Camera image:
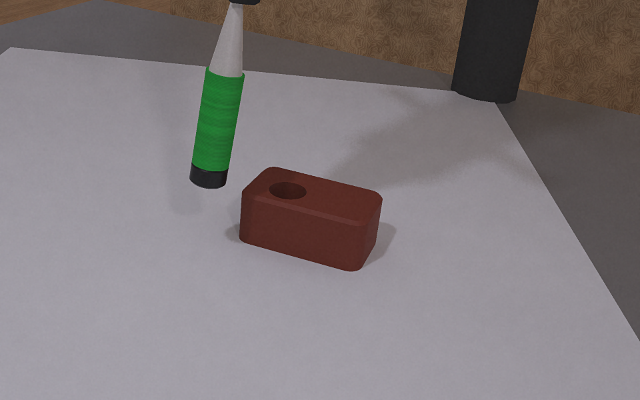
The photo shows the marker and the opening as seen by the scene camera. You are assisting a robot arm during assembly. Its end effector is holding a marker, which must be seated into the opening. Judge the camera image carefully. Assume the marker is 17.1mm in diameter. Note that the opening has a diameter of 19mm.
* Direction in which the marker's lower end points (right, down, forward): [-0.21, 0.89, 0.40]
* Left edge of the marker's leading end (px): (191, 179)
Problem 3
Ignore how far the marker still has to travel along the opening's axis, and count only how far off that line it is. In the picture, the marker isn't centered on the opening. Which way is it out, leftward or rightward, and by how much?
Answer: Leftward, 39 mm
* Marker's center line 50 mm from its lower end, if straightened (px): (211, 79)
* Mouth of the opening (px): (287, 190)
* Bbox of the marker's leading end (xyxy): [191, 175, 223, 189]
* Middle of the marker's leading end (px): (207, 181)
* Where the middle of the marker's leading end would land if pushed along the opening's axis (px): (206, 205)
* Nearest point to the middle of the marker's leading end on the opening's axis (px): (289, 168)
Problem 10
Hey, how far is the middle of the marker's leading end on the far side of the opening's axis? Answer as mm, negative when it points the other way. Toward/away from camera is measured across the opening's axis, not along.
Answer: -21
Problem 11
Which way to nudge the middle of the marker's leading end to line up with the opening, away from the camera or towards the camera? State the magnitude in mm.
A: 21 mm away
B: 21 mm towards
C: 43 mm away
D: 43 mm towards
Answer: A
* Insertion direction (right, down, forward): [-0.10, 0.88, 0.46]
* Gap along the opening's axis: 12 mm
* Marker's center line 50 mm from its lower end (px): (224, 78)
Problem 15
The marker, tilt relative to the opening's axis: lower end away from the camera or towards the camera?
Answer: Towards
